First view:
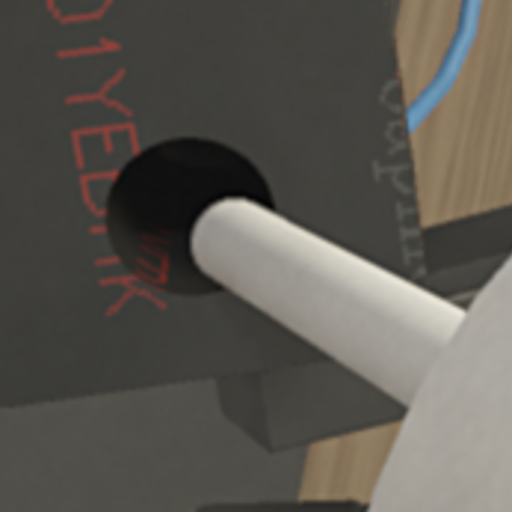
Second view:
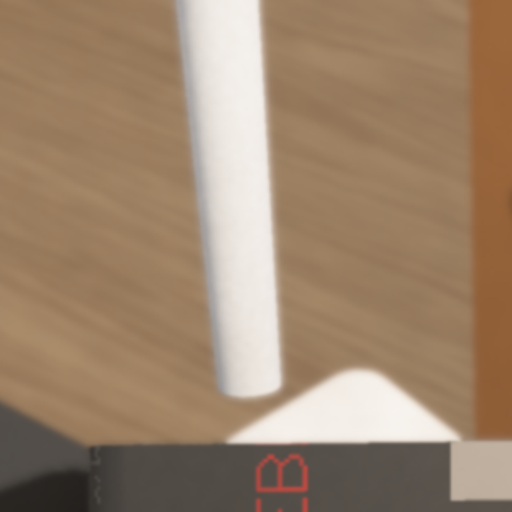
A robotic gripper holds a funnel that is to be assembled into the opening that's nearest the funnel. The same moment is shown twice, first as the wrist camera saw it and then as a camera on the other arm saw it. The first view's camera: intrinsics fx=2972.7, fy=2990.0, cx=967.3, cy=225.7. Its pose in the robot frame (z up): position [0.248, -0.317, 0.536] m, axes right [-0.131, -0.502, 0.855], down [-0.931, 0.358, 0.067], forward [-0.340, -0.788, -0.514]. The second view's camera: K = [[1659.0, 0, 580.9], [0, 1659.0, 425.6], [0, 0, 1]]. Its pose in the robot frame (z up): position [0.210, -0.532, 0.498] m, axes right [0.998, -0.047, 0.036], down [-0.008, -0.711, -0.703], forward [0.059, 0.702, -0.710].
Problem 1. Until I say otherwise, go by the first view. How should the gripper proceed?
Tilt the funnel's rear end 23° left and 6° to the far side, pivoting on its leading end. Move the funnel 2.5 mm left. Then slide it straight in.
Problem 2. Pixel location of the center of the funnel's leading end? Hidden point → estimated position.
(231, 240)
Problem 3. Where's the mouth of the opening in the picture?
(190, 217)
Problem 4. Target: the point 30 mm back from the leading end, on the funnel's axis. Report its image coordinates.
(454, 369)
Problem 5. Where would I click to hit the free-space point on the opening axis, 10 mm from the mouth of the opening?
(184, 269)
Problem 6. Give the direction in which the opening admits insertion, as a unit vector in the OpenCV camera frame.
[-0.21, -0.31, 0.93]
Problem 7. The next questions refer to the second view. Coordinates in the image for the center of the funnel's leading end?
(249, 385)
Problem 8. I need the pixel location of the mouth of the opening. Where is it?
(259, 447)
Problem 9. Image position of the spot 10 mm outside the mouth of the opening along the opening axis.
(258, 324)
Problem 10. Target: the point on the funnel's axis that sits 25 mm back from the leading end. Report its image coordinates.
(222, 68)
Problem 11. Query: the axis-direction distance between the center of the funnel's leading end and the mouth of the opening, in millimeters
4.9 mm
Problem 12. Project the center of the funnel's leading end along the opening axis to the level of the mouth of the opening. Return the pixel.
(249, 447)
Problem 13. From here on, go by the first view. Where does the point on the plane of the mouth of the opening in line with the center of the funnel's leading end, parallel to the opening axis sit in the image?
(233, 215)
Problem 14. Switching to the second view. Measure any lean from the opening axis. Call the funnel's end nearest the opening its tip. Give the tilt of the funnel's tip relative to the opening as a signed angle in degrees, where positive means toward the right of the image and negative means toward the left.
+4°
